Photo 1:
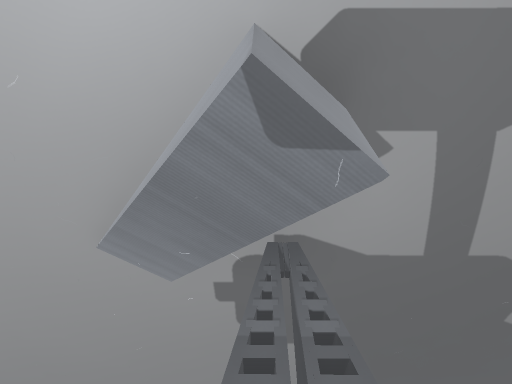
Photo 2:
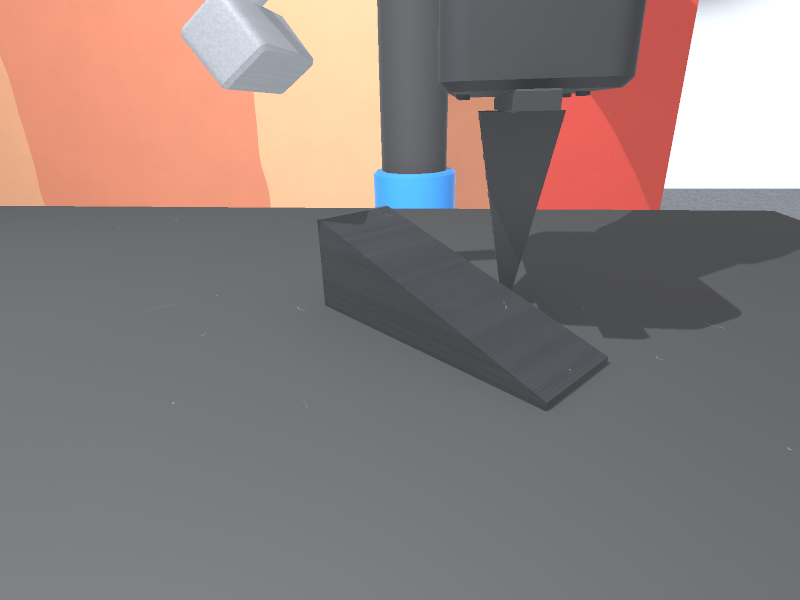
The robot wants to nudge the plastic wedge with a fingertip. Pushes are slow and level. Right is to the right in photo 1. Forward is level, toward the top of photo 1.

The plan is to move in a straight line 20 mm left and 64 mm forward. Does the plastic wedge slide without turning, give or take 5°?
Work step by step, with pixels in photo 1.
The push goes from (282, 246) to (225, 93).
In photo 1, it goes mostly up.
The center of mass is at (222, 179). Projected to the push's height, it's at (223, 170).
The push's line passes right of the center of mass.
Pushing up, right of the center of mass, turns it counterclockwise.
Answer: No.

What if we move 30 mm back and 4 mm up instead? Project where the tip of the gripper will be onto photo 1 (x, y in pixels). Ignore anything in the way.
(279, 296)
